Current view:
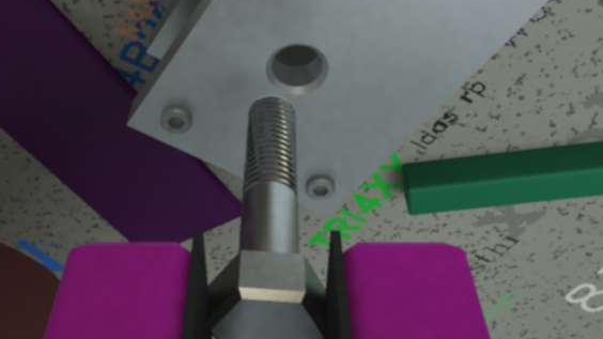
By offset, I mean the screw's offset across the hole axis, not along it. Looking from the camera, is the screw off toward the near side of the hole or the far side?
Near side
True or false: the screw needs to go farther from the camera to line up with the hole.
True
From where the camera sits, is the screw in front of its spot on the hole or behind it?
in front
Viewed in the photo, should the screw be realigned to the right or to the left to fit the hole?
Right
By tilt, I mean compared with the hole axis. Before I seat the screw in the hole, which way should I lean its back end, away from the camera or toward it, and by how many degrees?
Away from the camera, by 5 degrees.
